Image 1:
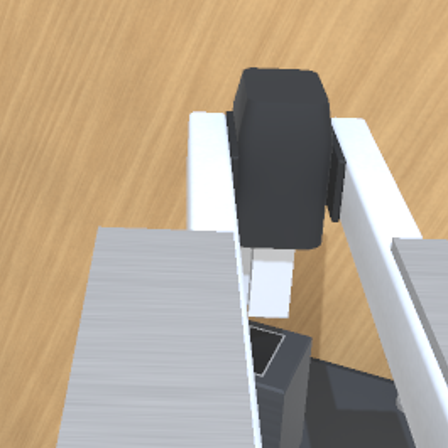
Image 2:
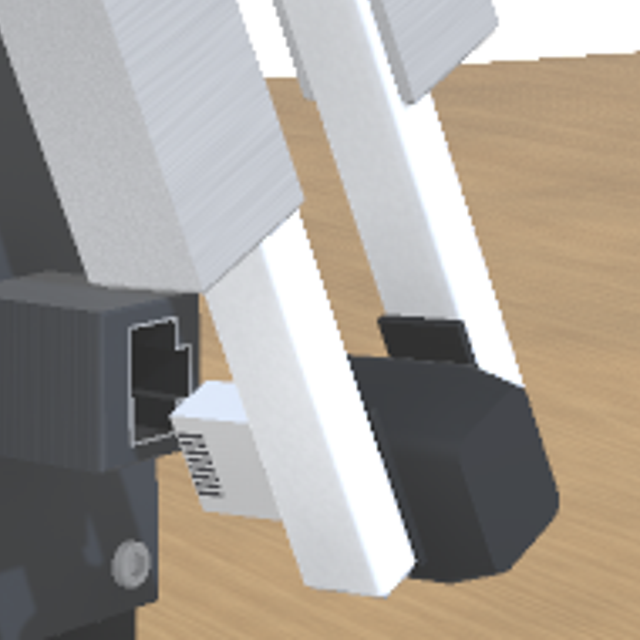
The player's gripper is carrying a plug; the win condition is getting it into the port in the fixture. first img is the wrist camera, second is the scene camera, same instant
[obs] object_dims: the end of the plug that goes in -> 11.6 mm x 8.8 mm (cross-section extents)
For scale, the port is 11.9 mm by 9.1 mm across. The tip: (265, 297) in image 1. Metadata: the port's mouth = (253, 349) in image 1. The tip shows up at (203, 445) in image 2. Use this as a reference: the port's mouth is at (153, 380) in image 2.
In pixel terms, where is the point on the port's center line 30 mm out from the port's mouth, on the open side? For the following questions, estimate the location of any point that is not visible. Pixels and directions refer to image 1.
(266, 187)

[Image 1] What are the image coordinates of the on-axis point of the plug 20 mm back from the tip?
(274, 195)

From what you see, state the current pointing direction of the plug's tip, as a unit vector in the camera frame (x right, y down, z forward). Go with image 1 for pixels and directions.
[-0.04, 0.94, 0.35]

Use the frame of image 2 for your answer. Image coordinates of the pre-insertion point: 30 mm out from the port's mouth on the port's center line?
(379, 415)

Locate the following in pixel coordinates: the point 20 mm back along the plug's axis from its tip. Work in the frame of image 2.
(352, 461)

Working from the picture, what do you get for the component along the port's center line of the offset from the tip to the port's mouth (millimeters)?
7

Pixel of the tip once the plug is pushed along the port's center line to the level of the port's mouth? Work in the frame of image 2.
(156, 437)

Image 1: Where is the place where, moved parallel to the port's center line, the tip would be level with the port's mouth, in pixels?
(262, 330)

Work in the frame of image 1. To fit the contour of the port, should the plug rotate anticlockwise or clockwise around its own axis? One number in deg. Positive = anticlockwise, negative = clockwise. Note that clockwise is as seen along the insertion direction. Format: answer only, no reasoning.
-23.3

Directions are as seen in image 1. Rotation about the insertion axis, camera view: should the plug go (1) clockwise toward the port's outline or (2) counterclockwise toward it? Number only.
1

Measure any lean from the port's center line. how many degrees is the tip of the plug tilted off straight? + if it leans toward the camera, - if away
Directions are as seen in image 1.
-3.0°

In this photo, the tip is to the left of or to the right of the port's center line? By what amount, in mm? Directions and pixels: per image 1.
1 mm right

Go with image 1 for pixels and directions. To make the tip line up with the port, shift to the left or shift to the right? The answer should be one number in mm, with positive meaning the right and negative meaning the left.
-1

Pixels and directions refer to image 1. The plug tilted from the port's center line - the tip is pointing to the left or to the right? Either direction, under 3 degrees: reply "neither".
neither

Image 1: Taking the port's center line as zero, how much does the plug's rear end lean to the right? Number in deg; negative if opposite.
+0.3

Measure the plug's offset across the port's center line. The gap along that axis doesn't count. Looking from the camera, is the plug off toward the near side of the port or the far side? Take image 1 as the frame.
Far side
